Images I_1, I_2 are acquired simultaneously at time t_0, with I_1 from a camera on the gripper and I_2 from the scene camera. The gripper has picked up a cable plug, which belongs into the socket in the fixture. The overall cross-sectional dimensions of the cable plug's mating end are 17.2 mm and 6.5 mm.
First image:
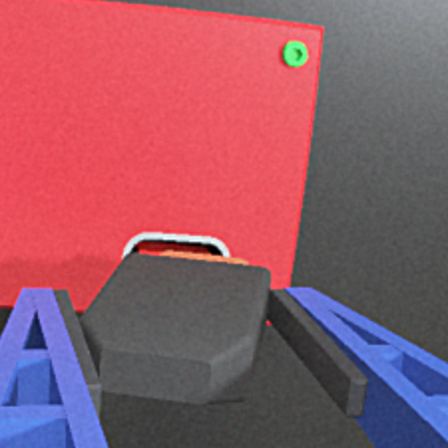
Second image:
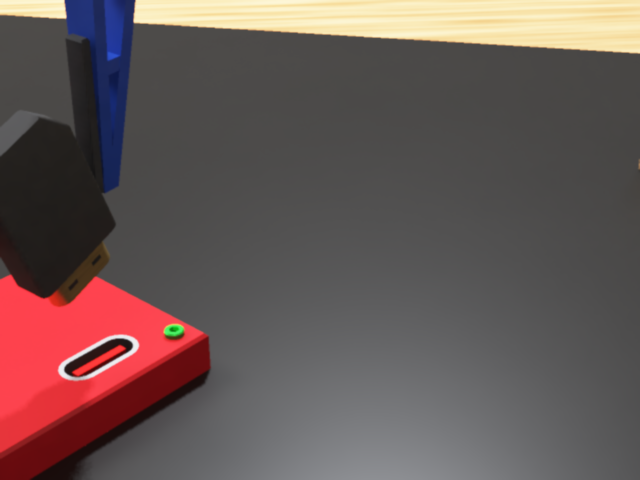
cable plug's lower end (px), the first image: (203, 272)
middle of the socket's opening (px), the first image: (176, 259)
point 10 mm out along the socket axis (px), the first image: (188, 275)
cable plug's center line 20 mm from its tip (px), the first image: (183, 314)
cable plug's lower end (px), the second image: (80, 278)
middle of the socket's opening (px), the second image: (99, 357)
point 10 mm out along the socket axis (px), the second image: (94, 319)
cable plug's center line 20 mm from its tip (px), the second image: (47, 217)
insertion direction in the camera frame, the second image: [0.01, 0.87, 0.50]
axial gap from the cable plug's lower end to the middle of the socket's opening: 19.6 mm
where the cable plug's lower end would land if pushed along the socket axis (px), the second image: (89, 352)
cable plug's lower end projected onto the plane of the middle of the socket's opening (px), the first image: (177, 242)

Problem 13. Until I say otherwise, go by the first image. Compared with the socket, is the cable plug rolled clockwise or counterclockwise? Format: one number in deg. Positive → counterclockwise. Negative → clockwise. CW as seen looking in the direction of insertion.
4.2

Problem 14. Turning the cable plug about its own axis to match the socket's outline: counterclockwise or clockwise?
clockwise

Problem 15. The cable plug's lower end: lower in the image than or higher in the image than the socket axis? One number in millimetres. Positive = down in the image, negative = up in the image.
-3.2

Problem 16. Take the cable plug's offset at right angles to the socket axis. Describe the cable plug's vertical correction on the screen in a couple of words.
Move it down

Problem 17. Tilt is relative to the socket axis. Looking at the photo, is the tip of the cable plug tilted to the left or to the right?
To the right.

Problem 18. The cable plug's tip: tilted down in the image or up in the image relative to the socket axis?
up

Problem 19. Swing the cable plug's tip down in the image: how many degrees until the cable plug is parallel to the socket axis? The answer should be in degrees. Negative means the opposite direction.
2.8
